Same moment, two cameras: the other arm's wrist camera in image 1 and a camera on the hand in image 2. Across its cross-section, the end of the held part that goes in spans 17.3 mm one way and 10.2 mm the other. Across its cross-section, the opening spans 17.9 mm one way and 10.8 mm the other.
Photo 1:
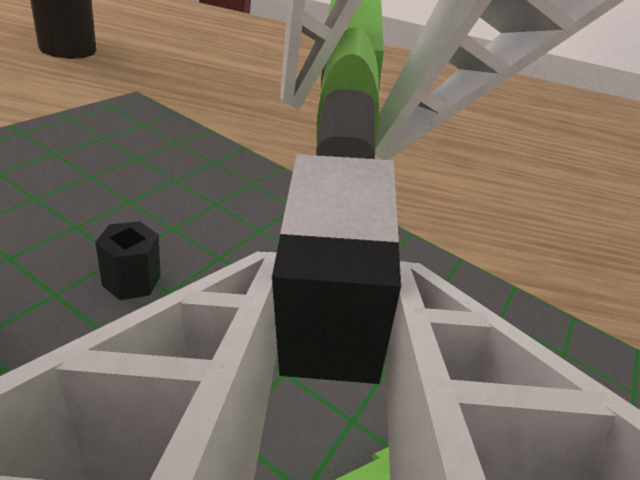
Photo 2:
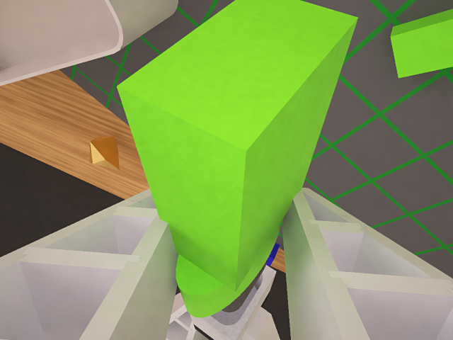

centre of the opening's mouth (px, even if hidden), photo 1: [340, 212]
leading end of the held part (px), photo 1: [343, 177]
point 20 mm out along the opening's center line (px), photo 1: [345, 145]
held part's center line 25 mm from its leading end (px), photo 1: [348, 108]
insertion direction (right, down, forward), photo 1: [-0.08, 0.69, -0.72]
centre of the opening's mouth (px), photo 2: [233, 289]
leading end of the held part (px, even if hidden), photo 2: [235, 275]
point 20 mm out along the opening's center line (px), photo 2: [235, 259]
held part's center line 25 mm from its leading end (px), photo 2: [238, 227]
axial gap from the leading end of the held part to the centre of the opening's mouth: 9.9 mm
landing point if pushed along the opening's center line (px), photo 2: [234, 288]
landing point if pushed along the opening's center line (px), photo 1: [341, 213]
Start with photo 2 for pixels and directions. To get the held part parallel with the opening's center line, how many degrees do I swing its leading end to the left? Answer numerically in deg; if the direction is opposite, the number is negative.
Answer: 0
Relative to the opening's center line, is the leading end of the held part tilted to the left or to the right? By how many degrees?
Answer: 0 deg
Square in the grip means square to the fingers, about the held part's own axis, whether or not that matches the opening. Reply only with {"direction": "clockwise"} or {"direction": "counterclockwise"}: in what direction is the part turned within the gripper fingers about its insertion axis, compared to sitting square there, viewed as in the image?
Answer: {"direction": "clockwise"}
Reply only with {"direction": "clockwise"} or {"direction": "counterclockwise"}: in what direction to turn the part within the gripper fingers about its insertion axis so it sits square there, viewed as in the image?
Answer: {"direction": "counterclockwise"}
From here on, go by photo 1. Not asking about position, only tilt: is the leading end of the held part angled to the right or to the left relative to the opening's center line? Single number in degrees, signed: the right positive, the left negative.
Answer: 0
